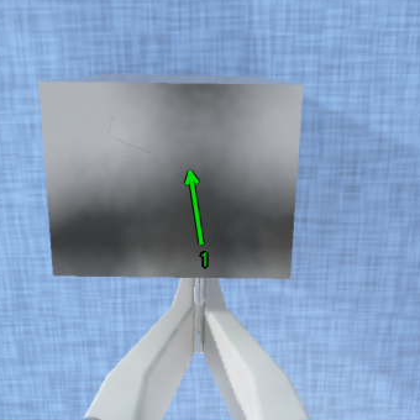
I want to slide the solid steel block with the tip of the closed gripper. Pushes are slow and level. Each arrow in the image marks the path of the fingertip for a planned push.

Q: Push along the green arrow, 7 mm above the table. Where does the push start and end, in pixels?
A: From [201, 243] to [190, 172]

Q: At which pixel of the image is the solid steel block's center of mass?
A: [178, 156]

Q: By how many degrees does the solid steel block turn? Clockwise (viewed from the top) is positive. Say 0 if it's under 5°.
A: 0
